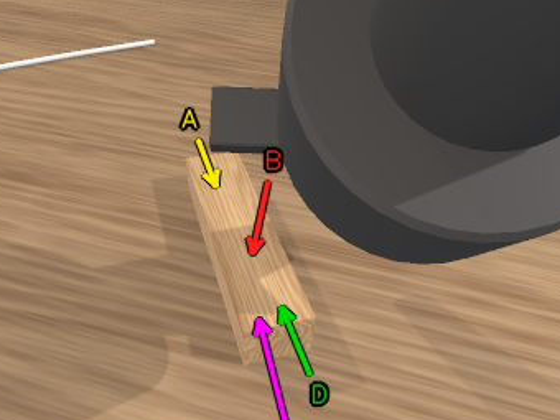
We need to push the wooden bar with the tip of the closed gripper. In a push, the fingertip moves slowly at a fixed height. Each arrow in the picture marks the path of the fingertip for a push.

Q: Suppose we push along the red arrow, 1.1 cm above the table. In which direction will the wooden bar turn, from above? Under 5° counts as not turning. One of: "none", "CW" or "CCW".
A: none
